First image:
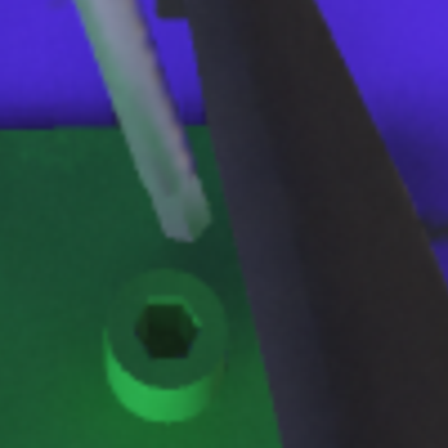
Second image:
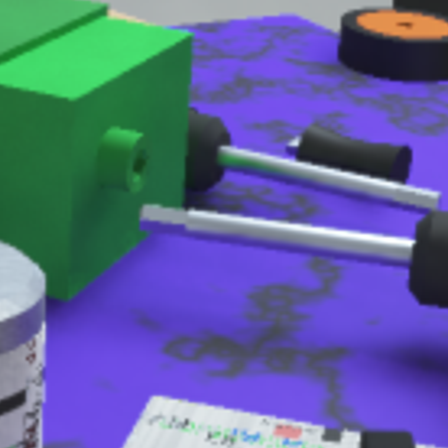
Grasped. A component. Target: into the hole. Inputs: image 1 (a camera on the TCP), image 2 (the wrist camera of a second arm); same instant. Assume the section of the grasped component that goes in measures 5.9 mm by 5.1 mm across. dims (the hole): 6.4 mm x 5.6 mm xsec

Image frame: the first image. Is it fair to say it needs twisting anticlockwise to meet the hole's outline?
Yes
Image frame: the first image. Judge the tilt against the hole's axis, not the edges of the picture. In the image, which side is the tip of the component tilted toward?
Right
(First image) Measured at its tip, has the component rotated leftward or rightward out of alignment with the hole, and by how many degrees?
Rightward, 12°
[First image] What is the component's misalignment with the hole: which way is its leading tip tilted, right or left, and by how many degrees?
Right, 12 degrees
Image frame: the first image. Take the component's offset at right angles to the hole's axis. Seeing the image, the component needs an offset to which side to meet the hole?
The left
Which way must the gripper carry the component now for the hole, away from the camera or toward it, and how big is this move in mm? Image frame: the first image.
Toward the camera, 11 mm.
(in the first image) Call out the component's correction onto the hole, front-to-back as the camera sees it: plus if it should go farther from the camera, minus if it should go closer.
-11 mm
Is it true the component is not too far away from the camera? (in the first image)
No
